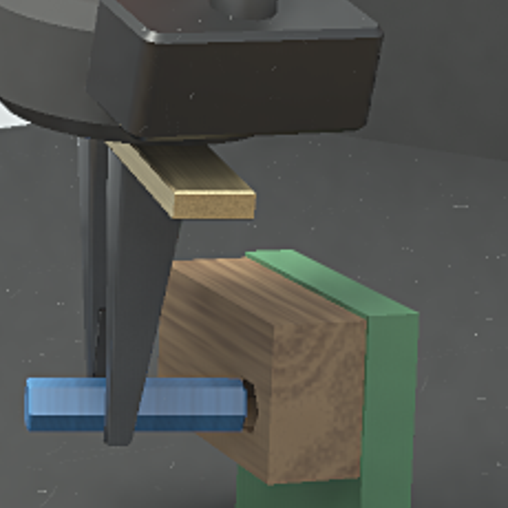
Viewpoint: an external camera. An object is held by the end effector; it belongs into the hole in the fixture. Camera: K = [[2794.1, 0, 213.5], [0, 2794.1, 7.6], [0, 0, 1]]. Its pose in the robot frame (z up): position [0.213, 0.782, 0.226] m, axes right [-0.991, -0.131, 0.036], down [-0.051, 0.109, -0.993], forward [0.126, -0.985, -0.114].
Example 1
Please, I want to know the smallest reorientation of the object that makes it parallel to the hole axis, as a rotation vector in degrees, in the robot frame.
[0, 0, 13]
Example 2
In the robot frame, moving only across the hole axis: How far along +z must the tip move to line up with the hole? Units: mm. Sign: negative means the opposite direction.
0
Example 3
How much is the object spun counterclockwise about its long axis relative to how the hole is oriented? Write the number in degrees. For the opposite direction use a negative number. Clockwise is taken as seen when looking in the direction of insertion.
-6
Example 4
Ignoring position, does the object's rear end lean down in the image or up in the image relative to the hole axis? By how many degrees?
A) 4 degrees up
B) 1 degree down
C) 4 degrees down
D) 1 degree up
A
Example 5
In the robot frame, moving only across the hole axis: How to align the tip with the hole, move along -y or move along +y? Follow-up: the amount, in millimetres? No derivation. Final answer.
0 mm
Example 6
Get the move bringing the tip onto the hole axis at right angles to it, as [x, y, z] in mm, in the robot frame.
[0.3, -0.5, -0.4]
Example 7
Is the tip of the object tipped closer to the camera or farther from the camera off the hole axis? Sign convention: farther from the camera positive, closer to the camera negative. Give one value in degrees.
-12
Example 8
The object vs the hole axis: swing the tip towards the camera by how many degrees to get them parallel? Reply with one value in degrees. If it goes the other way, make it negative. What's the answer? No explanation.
-12
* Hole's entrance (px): (246, 406)
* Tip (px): (242, 405)
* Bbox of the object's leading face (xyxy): [238, 382, 246, 427]
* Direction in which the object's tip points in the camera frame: [0.99, 0.03, 0.16]
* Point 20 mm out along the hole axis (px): (164, 411)
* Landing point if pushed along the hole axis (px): (247, 404)
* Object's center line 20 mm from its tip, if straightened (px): (159, 410)
